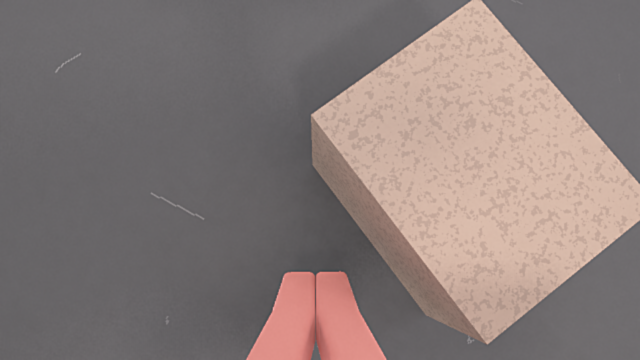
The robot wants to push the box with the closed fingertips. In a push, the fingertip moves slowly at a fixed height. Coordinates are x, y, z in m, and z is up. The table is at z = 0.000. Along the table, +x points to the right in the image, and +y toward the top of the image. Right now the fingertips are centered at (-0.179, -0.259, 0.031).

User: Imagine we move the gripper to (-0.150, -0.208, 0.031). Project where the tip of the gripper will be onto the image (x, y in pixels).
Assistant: (402, 132)

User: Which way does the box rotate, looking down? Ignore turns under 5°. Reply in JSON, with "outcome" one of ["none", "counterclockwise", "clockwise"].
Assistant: {"outcome": "clockwise"}

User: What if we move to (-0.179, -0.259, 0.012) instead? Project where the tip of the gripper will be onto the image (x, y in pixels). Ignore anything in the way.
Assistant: (315, 287)
